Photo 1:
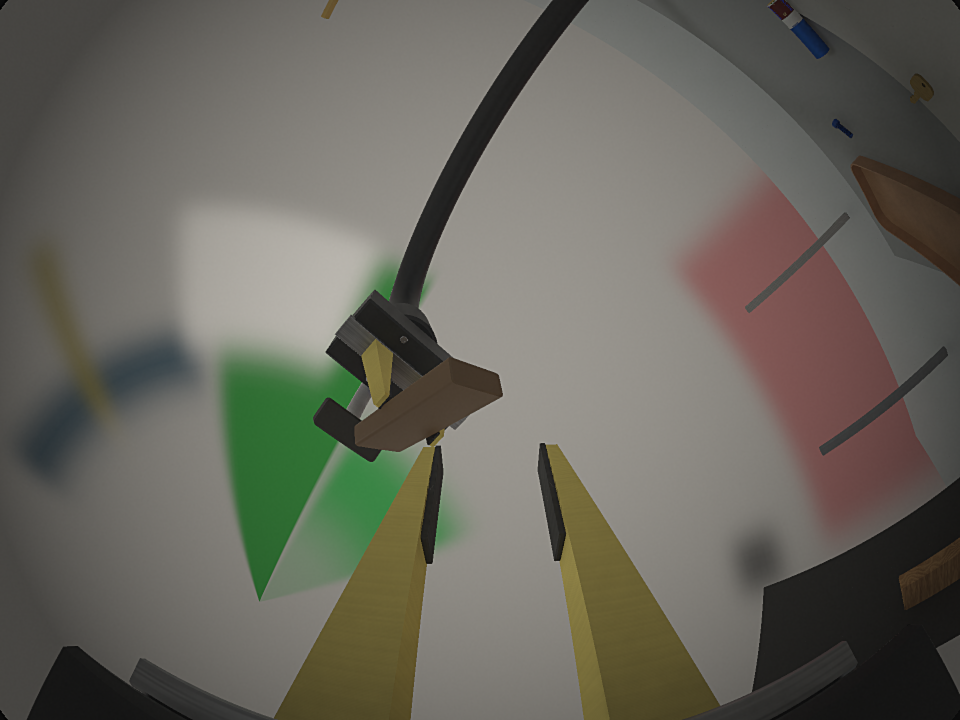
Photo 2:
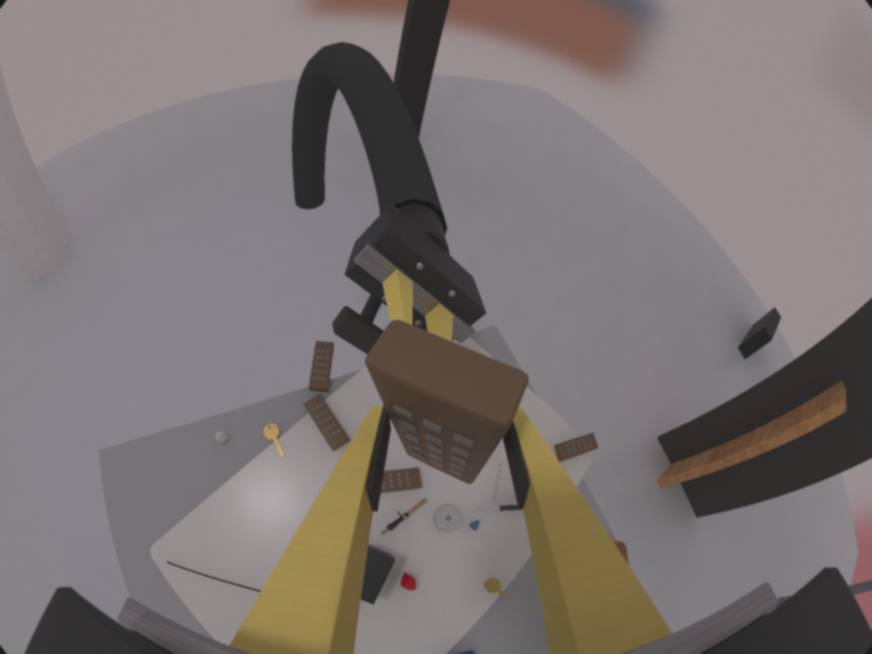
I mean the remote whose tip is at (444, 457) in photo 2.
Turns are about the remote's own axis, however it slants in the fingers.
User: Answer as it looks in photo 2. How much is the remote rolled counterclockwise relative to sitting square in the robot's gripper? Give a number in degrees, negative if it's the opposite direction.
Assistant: -27
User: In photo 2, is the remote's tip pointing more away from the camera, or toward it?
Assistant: Away
